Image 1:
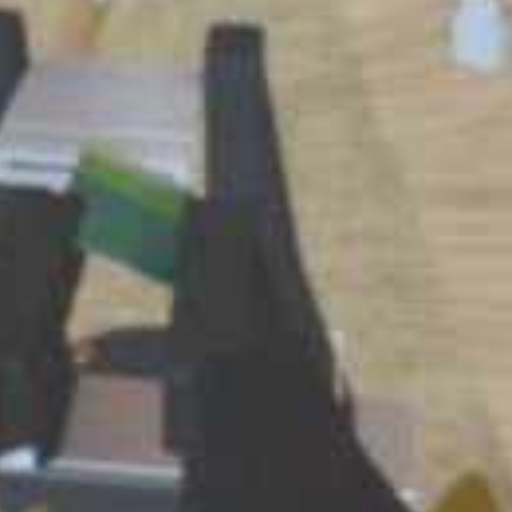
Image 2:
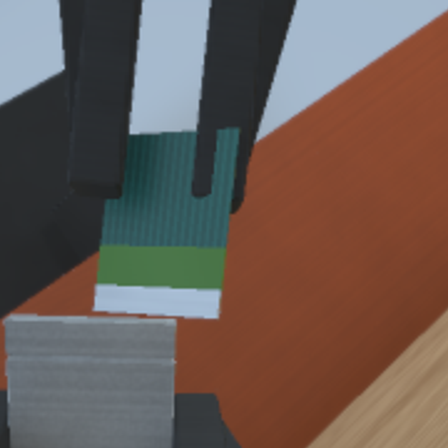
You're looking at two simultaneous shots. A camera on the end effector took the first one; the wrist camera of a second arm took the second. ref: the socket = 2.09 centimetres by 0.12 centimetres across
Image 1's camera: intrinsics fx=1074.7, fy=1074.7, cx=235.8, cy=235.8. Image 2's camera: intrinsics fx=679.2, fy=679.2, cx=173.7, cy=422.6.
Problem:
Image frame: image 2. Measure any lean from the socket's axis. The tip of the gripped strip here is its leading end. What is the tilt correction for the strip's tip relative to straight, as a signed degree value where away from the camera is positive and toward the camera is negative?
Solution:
+14°

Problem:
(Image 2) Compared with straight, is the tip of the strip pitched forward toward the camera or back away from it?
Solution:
The tip is pitched forward toward the camera.

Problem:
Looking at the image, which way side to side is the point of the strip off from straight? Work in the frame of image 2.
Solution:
Left

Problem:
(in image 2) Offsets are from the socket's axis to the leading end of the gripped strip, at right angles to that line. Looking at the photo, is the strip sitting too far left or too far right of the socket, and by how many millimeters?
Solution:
Too far right, 9.1 mm

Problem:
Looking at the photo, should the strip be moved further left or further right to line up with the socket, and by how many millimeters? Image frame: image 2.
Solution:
Further left, 9.1 mm
